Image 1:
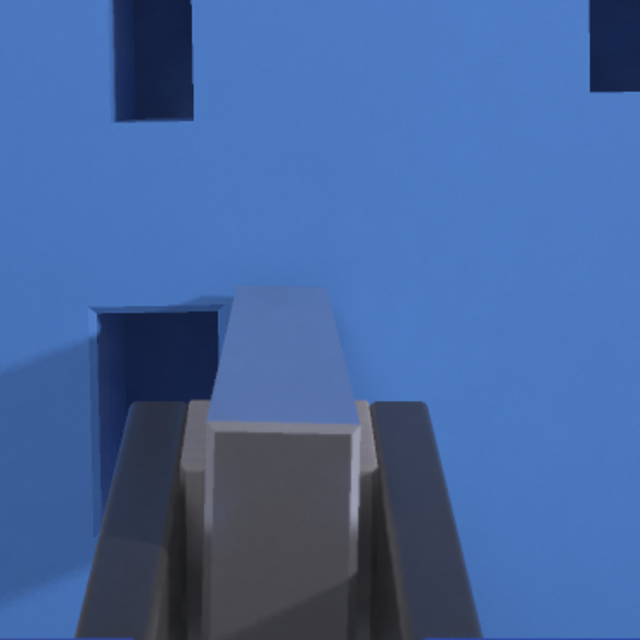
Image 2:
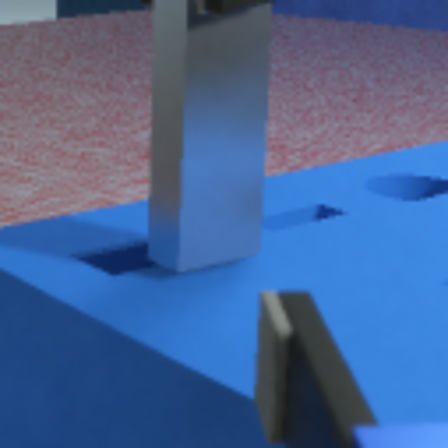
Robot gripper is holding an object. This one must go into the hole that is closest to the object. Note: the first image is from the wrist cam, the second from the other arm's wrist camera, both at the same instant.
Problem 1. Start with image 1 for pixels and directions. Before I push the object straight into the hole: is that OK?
No. Turn the object 3 degrees anticlockwise, as seen from its rear end. Move the object 15.1 mm to the left and 5.8 mm toward the bottom of the picture. Then guide it straight in.
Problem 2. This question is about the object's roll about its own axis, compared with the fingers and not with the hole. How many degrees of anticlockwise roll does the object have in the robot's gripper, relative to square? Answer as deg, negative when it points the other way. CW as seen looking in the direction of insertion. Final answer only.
-1
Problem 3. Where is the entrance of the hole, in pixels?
x=159, y=422
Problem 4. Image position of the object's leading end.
x=279, y=378
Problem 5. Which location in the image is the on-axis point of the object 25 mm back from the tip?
x=279, y=416
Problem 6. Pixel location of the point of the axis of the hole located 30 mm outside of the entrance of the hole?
x=139, y=475
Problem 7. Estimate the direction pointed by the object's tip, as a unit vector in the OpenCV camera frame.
[0.00, -0.03, 1.00]
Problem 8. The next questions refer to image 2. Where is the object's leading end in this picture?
x=204, y=258
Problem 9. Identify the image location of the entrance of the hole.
x=141, y=253
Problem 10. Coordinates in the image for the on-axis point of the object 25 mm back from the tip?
x=208, y=148
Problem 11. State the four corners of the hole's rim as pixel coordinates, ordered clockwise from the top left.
x=73, y=255, x=166, y=235, x=208, y=251, x=114, y=274
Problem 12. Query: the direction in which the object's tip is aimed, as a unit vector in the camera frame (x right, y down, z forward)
[-0.02, 0.98, 0.21]
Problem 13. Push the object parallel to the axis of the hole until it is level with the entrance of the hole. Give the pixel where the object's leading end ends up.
x=203, y=267
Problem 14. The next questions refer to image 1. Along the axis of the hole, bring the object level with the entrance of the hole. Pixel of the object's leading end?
x=279, y=376
